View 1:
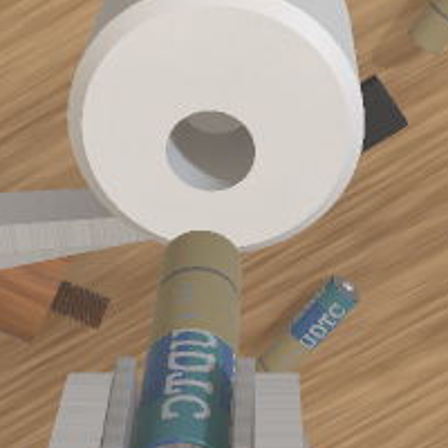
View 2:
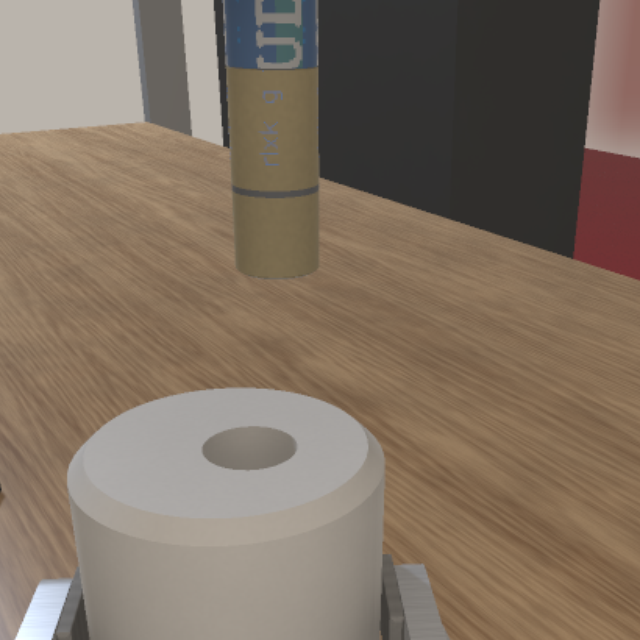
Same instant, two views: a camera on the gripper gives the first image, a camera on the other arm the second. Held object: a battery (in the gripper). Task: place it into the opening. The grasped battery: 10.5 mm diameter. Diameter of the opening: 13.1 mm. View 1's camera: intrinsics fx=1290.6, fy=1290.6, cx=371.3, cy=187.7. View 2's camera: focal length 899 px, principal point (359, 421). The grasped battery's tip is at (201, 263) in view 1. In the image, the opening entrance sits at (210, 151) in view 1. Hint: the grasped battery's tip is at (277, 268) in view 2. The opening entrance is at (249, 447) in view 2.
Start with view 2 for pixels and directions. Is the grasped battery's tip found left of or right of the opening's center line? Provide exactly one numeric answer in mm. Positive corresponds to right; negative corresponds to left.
4

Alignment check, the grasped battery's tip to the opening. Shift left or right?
left
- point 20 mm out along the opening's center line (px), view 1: (204, 214)
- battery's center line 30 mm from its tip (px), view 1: (188, 399)
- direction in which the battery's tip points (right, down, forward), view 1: [-0.07, -0.45, 0.89]
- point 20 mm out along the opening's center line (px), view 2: (243, 308)
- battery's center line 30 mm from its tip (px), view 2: (270, 5)
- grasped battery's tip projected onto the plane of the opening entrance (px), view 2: (282, 447)
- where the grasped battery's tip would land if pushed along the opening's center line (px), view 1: (210, 178)
